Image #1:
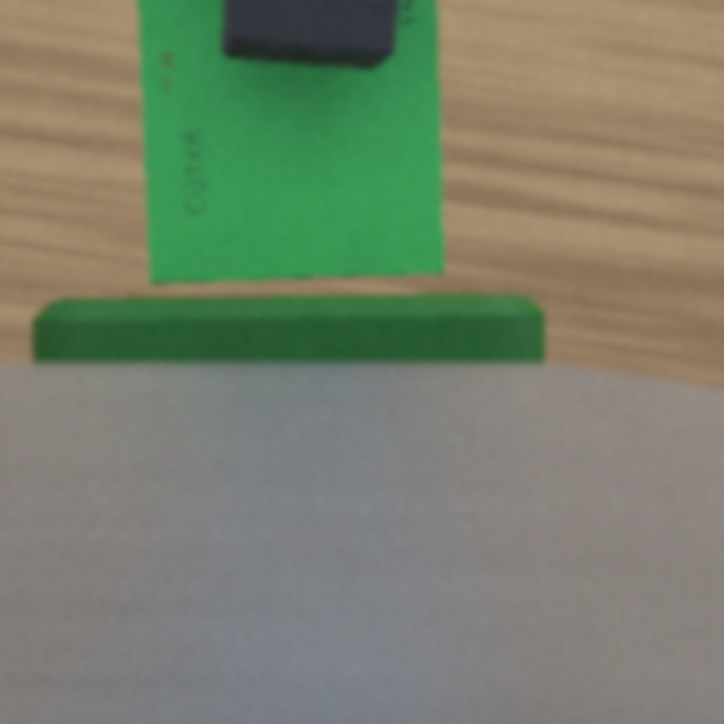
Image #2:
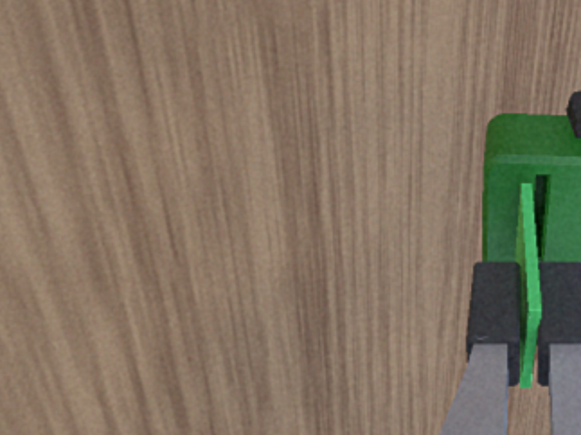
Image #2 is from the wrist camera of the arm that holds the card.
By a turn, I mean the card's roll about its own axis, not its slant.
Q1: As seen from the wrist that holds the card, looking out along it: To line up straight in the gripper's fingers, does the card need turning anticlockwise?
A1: yes
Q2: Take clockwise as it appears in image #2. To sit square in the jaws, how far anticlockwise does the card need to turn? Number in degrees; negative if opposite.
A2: 4
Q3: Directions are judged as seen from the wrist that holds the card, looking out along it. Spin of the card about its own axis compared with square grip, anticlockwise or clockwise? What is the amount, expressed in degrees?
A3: clockwise, 4°
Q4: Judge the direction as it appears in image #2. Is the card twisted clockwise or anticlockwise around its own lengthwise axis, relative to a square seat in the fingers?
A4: clockwise
